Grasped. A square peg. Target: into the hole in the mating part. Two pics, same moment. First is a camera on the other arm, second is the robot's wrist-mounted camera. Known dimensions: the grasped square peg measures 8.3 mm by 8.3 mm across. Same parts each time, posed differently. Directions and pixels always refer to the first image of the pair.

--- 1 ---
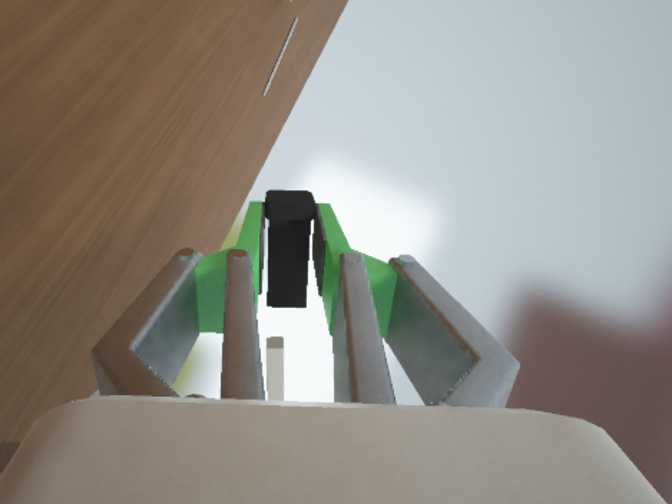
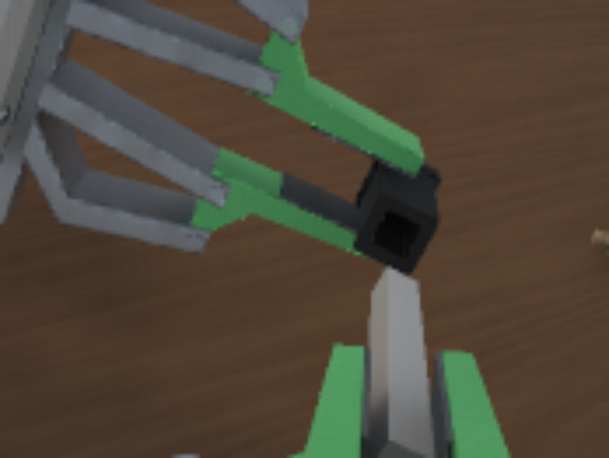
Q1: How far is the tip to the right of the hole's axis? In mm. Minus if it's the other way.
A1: -4.4

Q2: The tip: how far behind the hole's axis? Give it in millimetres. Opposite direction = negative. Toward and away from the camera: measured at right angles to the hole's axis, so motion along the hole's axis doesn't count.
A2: 2.0

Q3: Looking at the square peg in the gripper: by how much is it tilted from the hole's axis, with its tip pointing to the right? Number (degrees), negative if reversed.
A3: -2.5

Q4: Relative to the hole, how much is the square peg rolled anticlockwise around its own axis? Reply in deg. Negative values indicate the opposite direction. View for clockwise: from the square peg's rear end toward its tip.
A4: -1.5

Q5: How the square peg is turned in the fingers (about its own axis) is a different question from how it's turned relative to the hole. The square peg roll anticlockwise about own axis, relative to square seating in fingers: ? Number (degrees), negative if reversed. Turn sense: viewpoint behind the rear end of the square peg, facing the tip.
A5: -25.0

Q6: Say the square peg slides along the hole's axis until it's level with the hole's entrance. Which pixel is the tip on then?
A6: (276, 294)

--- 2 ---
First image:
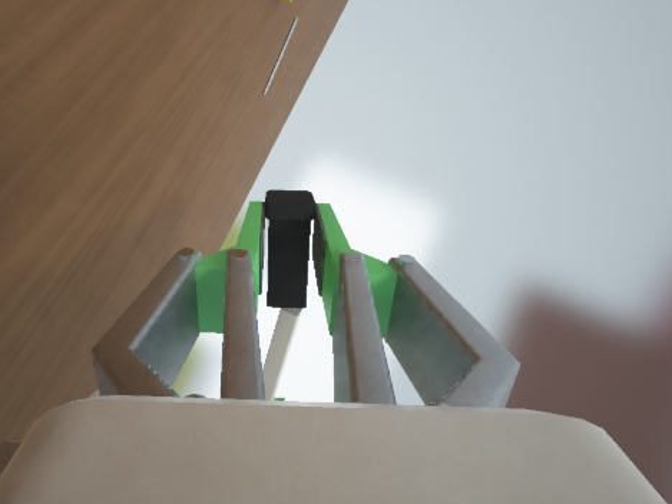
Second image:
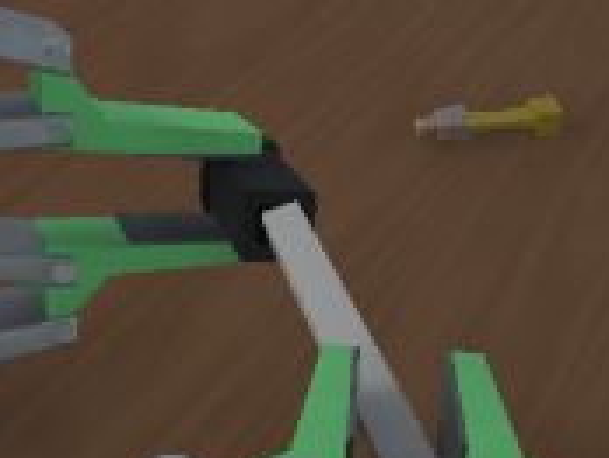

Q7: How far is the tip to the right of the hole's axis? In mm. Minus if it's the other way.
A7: 2.7

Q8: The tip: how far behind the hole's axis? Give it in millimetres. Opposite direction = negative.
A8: -0.1

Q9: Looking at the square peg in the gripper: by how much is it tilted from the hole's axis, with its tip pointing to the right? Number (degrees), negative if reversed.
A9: 12.3

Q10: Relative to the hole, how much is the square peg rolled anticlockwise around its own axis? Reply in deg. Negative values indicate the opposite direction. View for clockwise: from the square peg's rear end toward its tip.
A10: 22.2

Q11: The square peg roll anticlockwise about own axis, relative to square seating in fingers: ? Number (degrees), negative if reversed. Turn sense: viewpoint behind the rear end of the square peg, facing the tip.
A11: 13.9

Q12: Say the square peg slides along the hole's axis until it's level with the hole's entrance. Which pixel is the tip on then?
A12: (292, 297)
